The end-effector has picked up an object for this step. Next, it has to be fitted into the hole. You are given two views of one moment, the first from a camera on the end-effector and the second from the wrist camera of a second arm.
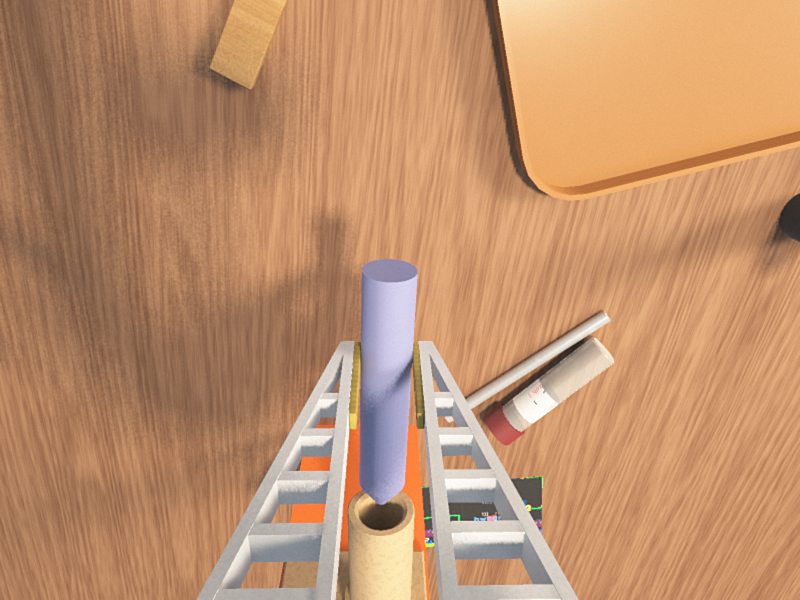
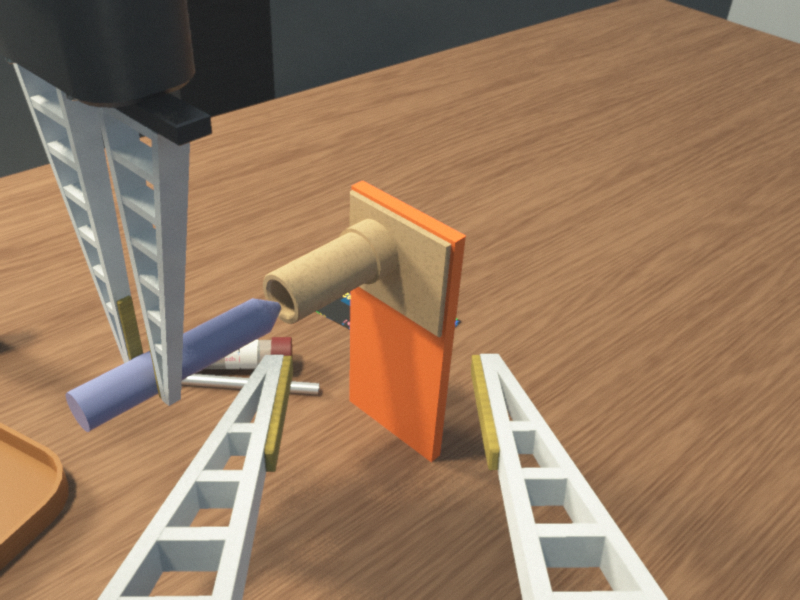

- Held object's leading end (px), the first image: [381, 500]
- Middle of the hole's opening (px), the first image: [381, 509]
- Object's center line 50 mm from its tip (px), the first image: [385, 388]
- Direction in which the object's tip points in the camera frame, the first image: [-0.04, 0.88, 0.46]
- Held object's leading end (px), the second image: [278, 306]
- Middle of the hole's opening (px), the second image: [280, 299]
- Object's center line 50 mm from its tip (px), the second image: [178, 359]
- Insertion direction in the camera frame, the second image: [0.69, -0.42, 0.59]
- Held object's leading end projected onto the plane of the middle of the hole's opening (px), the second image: [280, 305]
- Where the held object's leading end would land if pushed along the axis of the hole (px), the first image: [381, 502]
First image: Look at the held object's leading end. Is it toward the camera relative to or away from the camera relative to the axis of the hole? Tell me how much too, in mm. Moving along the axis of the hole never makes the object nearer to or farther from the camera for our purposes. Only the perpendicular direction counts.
Away, 3 mm
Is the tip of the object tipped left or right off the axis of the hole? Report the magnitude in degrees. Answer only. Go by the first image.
Left, 1 degree
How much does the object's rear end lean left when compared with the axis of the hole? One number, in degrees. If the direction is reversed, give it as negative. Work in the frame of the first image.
-1
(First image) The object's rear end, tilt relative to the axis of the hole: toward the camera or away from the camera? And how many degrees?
0 degrees
